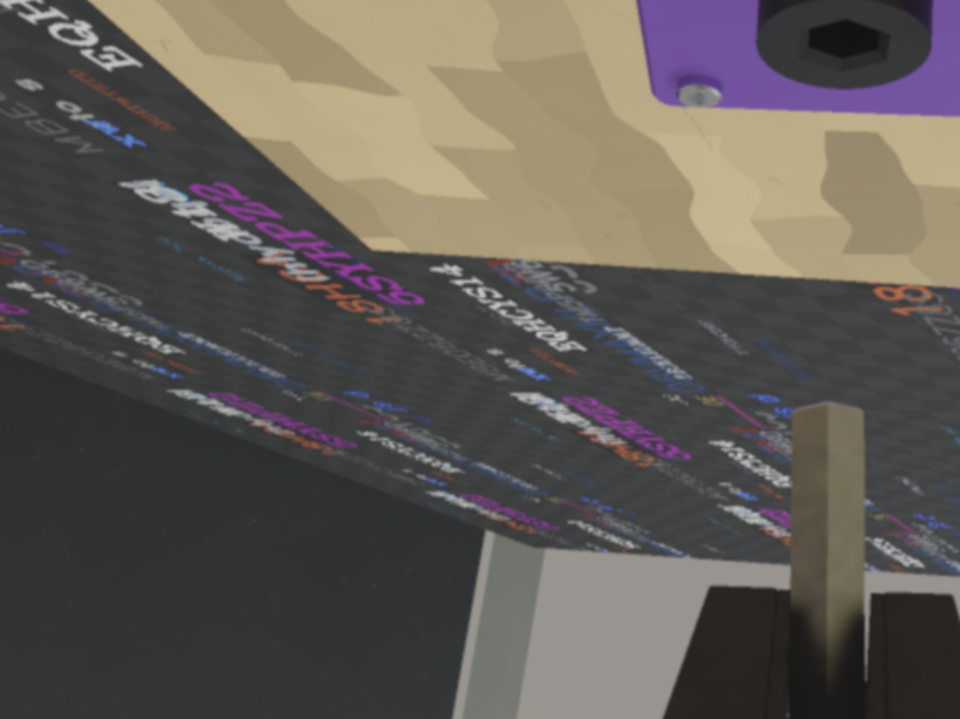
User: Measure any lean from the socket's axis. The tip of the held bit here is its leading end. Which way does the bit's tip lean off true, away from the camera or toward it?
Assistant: Away
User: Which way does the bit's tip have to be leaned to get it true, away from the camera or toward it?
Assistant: Toward
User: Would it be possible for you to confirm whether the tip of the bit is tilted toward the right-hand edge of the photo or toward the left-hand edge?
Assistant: It is tilted toward the left-hand edge.
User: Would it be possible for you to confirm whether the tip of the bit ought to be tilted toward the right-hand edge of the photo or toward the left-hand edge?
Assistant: It ought to be tilted toward the right-hand edge.
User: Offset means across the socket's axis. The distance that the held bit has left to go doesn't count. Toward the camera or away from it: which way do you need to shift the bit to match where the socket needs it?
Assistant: Toward
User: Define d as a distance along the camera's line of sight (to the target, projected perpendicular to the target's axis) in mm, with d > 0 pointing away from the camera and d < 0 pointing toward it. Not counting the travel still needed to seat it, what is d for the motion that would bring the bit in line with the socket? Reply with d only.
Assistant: -1
